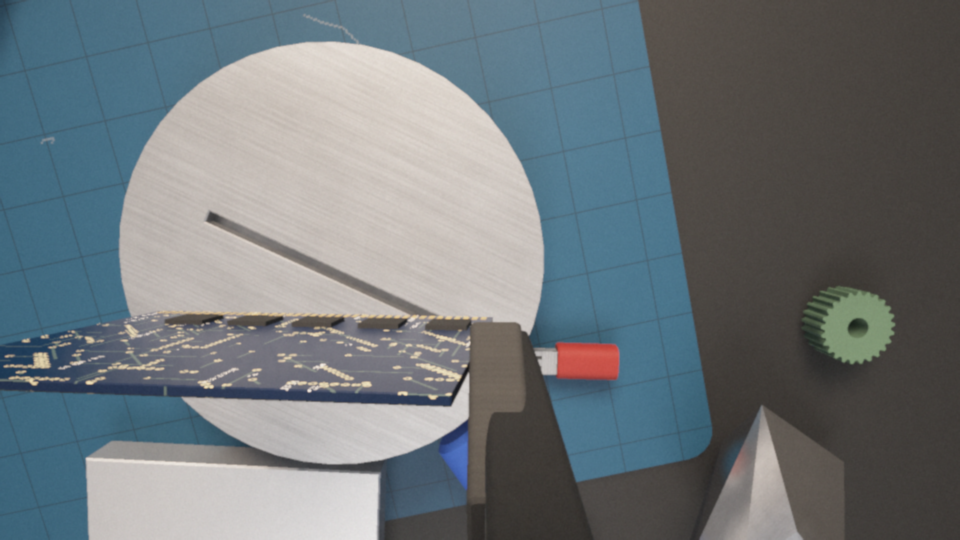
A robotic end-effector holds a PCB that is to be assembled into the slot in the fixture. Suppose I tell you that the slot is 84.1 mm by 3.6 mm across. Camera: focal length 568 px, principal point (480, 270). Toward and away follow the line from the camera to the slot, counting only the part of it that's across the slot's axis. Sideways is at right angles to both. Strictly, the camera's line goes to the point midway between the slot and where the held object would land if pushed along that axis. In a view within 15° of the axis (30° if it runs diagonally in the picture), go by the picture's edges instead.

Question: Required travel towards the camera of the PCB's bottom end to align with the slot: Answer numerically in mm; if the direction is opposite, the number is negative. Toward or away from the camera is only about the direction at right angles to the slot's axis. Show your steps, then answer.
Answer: Leading end at (321, 317), slot at (332, 274)
Gap along the axis ≈ 42.1 mm
Pushed straight in, it lands at (358, 289)
Its miss has a component of 13.7 px closer to the camera
Scale that way ≈ 3.16 px/mm
Offset = 13.7 / 3.16 = 4.3 mm
Answer: -4.3
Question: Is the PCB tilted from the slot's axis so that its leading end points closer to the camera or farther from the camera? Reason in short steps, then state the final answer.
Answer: If it were straight, the PCB would be seen about 19° from end-on
It's seen about 23° from end-on
Its tail end leans 23 - 19 = 4° farther from the camera, so its leading end points closer to the camera
Answer: closer
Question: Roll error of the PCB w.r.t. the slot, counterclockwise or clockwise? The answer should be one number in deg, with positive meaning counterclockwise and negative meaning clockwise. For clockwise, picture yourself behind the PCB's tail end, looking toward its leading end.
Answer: 25
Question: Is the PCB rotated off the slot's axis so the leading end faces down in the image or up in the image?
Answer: down
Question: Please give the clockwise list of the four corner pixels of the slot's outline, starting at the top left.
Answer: (209, 211), (457, 325), (453, 335), (204, 221)
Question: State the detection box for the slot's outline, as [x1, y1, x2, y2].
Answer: [204, 211, 457, 335]
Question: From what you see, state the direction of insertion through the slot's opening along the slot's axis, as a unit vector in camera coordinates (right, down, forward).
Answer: [0.00, -0.12, 0.99]
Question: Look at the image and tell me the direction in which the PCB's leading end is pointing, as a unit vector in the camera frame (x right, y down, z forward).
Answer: [0.11, -0.07, 0.99]
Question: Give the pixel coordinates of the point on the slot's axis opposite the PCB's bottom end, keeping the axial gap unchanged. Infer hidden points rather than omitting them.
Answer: (287, 297)
